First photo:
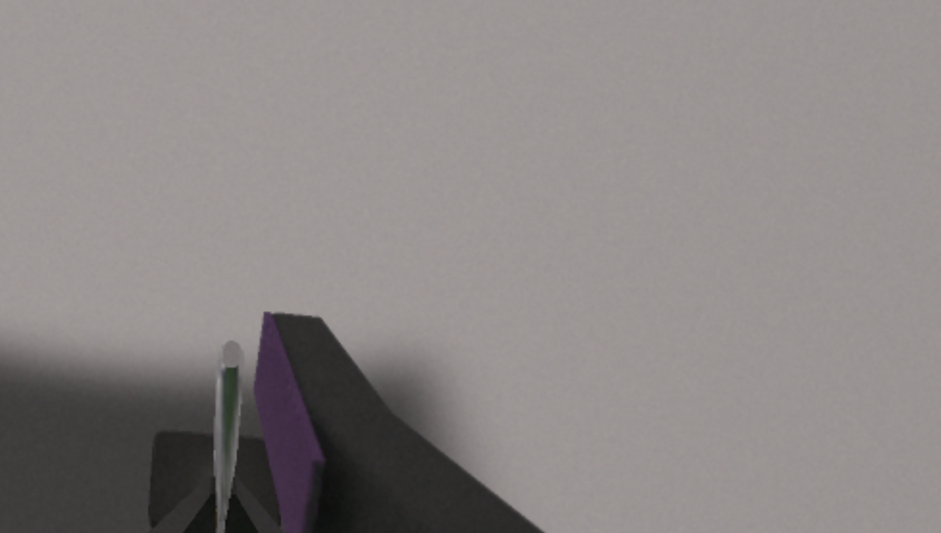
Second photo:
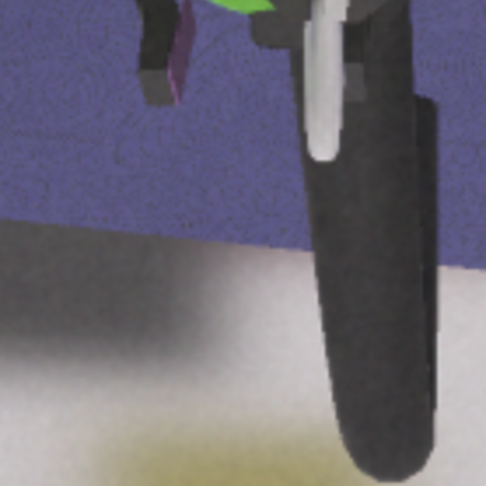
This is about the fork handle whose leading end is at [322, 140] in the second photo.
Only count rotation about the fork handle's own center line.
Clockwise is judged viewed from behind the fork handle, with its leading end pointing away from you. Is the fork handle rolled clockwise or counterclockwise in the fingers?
Counterclockwise

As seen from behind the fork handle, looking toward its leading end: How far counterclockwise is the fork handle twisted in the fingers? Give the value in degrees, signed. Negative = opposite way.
6
